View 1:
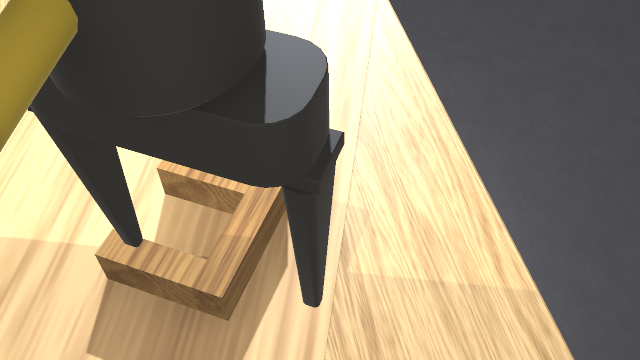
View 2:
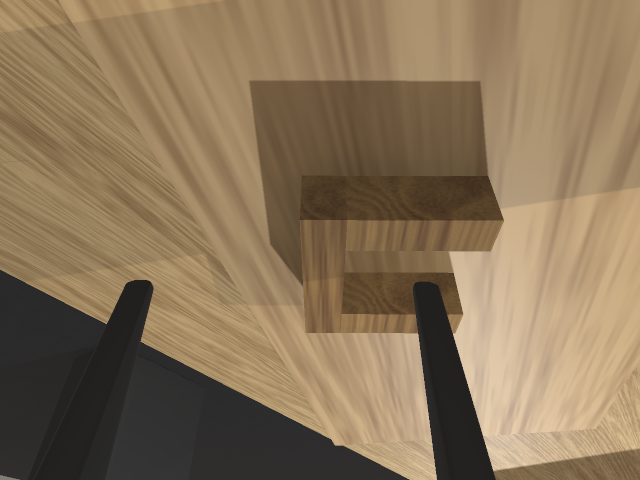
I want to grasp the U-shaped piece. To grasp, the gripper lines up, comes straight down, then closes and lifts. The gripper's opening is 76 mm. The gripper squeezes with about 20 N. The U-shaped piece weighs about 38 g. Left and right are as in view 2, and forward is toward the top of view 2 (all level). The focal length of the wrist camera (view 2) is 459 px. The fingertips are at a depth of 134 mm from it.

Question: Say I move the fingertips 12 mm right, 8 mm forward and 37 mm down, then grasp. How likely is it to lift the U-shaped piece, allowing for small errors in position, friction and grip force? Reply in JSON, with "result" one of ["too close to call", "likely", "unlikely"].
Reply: {"result": "unlikely"}

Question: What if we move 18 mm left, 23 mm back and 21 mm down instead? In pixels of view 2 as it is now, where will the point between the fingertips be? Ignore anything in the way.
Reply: (240, 274)

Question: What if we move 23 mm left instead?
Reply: (205, 285)

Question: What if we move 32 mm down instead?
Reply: (288, 207)
